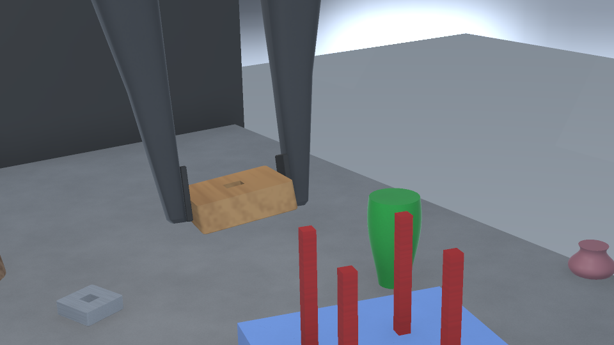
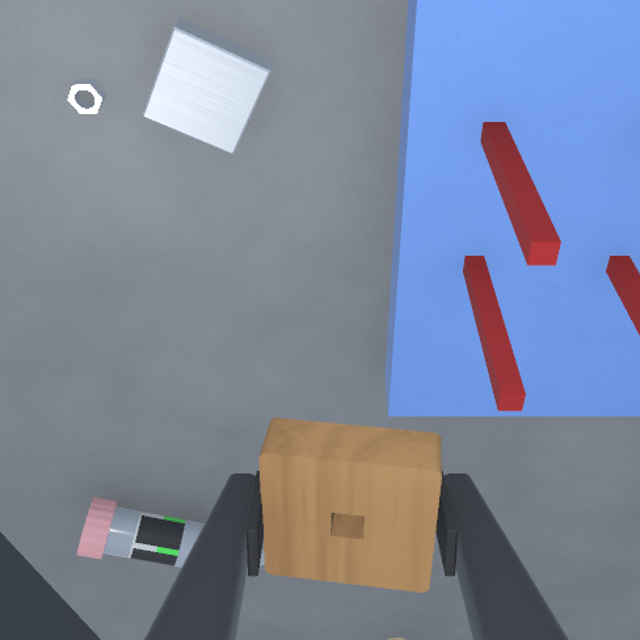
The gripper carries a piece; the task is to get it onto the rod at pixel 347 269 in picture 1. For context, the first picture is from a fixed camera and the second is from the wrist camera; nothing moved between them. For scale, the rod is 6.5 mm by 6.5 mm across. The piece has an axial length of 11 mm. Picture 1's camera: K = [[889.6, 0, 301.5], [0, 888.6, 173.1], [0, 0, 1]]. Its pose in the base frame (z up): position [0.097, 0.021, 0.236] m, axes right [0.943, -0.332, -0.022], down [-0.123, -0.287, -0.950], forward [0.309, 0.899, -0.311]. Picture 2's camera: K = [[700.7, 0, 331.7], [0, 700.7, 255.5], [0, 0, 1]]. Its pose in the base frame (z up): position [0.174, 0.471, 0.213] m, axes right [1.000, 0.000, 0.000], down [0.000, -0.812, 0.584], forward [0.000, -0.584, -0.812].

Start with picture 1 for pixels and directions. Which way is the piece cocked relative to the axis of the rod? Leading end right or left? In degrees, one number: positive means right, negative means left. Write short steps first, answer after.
Leading end at x=239, y=211
10 mm back along its center line: x=234, y=187
If it were straight, that would be at x=238, y=187
The difference has a component of 4.2 px left
At about 2.6 px/mm, that's 4.2 / 2.6 = 1.6 mm
Its tail end leans asin(1.6 / 10) = 9° that way, so its leading end points right
Answer: 9

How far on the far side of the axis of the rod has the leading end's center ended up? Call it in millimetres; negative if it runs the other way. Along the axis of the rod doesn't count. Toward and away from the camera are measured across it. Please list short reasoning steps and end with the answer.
Picture 1: leading end at x=239, y=211, rod at x=347, y=269
Picture 2: leading end at x=352, y=486, rod at x=511, y=402
Let g be the gap along the axis, d the offset away from picture 1's camera, and s the offset to the right in picture 1
s ≈ -42.4 mm
In picture 1 it looks 22.4 mm out along the axis: 0.91 g + 0.41 d + 0.03 s = 22.4
In picture 2 it looks 10.4 mm out along the axis: 0.76 g - 0.52 d + 0.4 s = 10.4
Solving: g = 30.0 mm, d = -8.8 mm
Answer: -8.8

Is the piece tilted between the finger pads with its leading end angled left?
No

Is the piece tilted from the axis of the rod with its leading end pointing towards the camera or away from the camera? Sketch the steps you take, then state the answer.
Leading end at x=239, y=211
10 mm back along its center line: x=234, y=187
If it were straight, that would be at x=238, y=187
The difference has a component of 0.7 px away from the camera
At about 0.85 px/mm, that's 0.7 / 0.85 = 0.8 mm
Its tail end leans asin(0.8 / 10) = 5° that way, so its leading end points towards the camera
Answer: Towards
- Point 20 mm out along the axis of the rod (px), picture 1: x=347, y=223
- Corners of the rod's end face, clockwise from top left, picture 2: x=501, y=394, x=525, y=394, x=522, y=411, x=497, y=411
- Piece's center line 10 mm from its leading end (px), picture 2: x=347, y=522
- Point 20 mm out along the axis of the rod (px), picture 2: x=528, y=464
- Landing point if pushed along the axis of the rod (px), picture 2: x=350, y=389
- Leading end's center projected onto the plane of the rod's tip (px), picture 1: x=242, y=281

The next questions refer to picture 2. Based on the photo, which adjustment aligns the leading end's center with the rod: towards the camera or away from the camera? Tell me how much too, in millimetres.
Away, 12.9 mm

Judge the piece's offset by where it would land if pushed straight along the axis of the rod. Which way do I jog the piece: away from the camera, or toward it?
away
